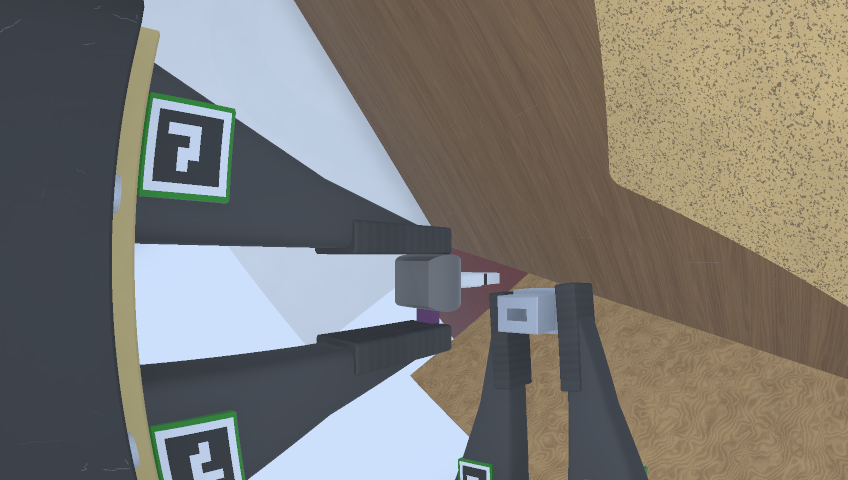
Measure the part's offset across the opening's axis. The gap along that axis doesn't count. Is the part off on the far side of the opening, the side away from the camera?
Yes
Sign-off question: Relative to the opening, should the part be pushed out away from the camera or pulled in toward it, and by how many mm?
In toward the camera, 8.7 mm
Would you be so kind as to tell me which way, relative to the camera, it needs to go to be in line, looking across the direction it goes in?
Toward the camera
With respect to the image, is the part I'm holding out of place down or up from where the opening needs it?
up
